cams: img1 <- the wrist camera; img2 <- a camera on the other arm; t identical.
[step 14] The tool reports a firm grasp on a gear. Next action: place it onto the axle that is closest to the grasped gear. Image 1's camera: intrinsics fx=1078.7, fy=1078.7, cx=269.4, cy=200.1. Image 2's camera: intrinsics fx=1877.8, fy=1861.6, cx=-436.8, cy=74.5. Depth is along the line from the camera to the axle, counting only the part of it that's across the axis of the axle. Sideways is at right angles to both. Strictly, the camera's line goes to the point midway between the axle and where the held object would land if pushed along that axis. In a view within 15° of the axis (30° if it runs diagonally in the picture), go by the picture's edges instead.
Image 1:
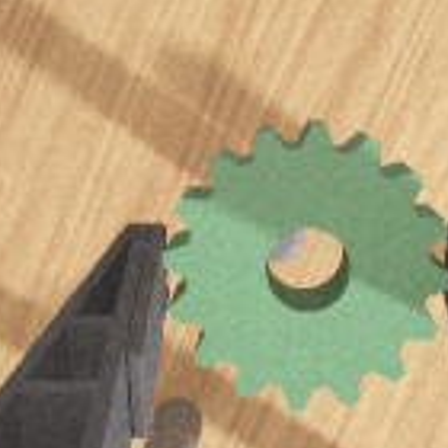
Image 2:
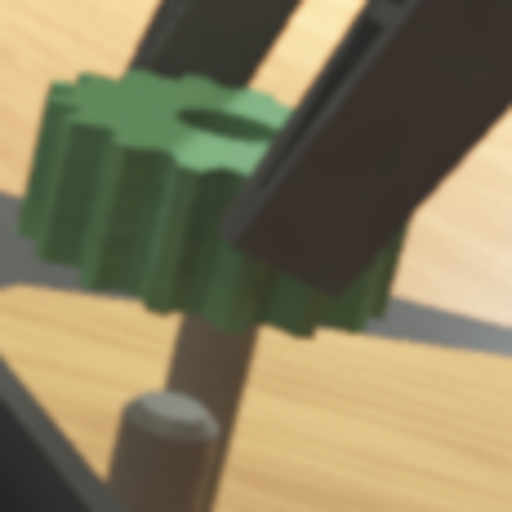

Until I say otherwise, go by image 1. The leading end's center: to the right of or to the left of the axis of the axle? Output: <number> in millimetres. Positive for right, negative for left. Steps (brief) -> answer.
Leading end at (303, 250), axle at (275, 233)
Gap along the axis ≈ 17.4 mm
Pushed straight on, it lands at (300, 234)
Its miss has a component of 25.0 px right
Scale that way ≈ 5.48 px/mm
Offset = 25.0 / 5.48 = 4.6 mm
Answer: +4.6
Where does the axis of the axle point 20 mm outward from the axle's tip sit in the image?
(276, 252)
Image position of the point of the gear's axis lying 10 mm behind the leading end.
(306, 261)
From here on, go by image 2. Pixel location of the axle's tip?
(172, 405)
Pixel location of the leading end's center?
(196, 262)
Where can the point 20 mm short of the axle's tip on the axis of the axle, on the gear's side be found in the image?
(210, 256)
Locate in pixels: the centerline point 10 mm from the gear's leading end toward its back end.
(214, 186)
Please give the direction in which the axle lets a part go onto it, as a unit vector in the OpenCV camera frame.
[-0.13, 0.95, 0.28]
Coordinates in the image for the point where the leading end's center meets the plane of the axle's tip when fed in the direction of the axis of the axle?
(164, 389)
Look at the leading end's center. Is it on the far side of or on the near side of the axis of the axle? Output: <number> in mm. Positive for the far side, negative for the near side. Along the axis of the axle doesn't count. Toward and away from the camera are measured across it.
+4.4
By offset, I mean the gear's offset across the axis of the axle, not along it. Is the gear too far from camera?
Yes
